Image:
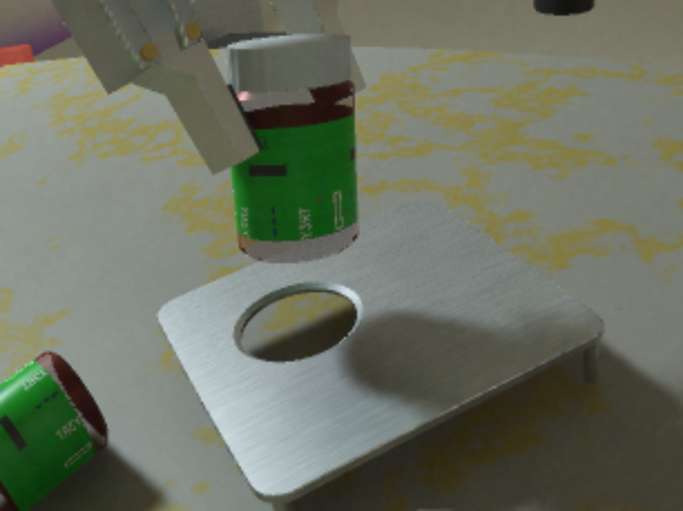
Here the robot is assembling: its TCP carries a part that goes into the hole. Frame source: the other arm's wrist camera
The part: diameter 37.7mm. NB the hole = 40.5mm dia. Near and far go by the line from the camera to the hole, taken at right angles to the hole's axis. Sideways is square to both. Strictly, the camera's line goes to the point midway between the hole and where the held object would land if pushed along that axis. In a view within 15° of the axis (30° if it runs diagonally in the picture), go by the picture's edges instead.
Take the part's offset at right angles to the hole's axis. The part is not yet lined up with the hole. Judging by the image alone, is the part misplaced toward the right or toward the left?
Toward the right

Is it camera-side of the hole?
Yes.

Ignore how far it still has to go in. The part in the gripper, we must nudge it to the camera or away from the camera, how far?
Away from the camera, 2.9 mm.

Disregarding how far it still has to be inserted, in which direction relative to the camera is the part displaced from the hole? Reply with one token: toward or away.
toward

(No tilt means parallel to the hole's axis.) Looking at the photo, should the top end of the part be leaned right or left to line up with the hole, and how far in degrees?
Left, 7°

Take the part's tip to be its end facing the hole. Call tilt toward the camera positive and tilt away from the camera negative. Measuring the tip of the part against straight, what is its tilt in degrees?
+9°

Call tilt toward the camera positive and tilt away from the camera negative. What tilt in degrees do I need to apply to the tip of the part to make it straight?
-9°
